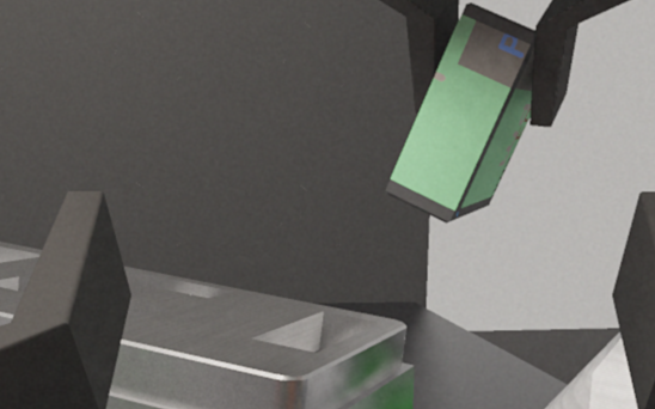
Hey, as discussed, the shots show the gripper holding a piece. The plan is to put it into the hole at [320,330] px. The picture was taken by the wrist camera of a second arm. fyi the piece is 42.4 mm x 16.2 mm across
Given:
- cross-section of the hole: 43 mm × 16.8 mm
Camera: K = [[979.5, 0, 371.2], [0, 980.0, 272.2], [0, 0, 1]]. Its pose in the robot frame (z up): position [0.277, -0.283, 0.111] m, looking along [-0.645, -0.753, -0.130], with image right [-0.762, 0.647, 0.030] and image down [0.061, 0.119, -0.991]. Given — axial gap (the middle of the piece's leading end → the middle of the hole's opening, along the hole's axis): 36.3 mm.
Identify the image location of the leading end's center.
(440, 201)

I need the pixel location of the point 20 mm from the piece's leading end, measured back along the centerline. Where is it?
(474, 125)

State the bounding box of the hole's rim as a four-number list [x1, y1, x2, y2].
[251, 311, 380, 352]

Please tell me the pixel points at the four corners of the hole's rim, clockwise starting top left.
(251, 338), (323, 311), (380, 322), (316, 352)

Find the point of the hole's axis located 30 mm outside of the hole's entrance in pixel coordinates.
(334, 212)

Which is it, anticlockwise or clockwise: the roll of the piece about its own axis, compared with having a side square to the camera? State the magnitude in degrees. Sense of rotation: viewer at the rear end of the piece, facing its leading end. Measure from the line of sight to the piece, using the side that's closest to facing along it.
11° clockwise

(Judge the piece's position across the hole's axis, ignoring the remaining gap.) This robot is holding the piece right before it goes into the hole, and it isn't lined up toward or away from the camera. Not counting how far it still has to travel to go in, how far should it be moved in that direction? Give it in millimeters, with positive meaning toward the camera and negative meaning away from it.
-4.3 mm

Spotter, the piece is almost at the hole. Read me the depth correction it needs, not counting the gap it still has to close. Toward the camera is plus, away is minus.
-4.3 mm

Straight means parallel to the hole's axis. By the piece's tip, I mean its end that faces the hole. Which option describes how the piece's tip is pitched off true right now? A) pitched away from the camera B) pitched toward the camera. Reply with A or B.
A

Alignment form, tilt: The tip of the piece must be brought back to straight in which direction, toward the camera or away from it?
The tip must be brought back 7° toward the camera.

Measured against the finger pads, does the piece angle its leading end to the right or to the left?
Left

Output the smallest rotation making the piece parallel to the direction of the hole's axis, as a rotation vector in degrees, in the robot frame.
[16, 7, 0]

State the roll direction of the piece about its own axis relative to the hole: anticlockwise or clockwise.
Anticlockwise

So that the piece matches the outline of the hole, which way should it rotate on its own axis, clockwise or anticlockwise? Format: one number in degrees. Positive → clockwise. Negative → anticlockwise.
2

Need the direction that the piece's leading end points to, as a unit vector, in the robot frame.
[0.17, -0.35, -0.92]

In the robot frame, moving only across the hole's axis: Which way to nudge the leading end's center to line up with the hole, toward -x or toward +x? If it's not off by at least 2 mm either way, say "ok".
+x

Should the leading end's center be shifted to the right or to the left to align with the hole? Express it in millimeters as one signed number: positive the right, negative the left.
-25.4

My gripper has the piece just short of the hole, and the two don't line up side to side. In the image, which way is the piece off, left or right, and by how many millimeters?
Right, 25.4 mm

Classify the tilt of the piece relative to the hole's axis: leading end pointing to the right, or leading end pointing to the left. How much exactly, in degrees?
16° left

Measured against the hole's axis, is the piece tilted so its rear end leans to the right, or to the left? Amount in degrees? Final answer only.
16° right
